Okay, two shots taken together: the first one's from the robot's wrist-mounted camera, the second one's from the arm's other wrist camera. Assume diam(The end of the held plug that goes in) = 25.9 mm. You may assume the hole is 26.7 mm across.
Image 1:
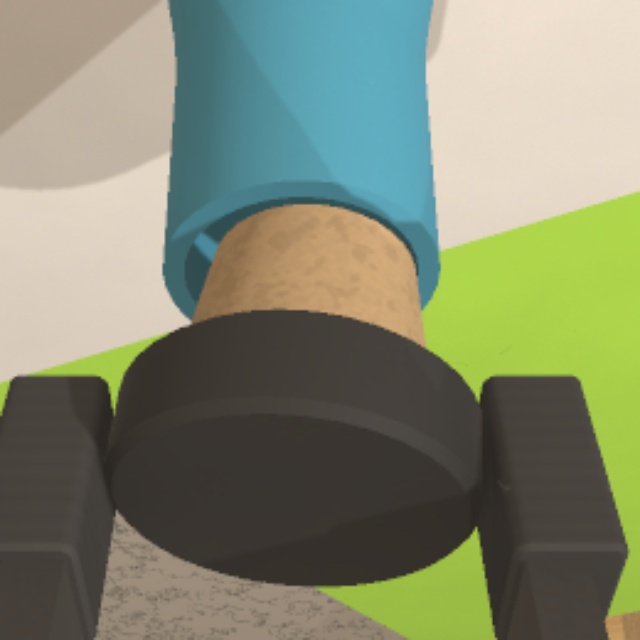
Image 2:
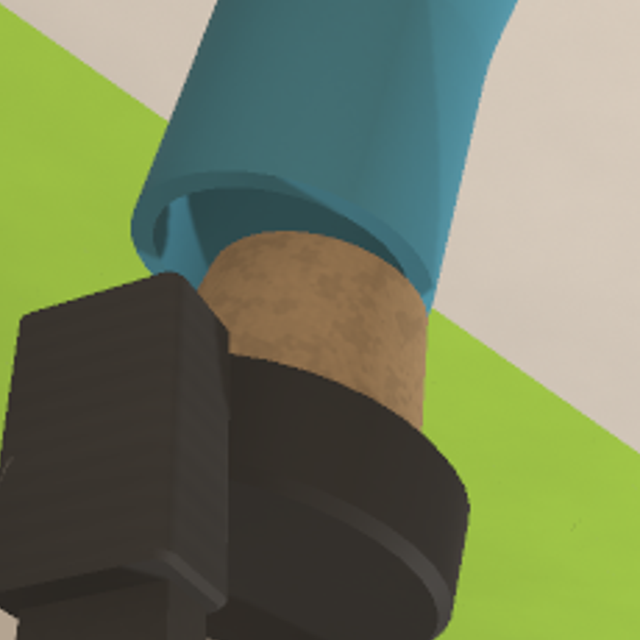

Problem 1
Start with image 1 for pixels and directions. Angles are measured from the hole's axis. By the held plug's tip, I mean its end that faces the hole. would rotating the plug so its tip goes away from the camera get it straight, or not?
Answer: no
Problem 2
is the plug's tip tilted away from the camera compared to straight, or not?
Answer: yes
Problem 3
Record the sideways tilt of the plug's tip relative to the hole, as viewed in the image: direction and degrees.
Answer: Right, 5.0°
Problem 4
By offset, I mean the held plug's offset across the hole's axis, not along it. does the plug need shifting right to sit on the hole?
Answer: no
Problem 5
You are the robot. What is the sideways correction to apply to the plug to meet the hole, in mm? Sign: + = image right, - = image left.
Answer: -1.5 mm
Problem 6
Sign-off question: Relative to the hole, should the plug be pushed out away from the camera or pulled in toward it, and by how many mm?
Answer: Out away from the camera, 4.6 mm
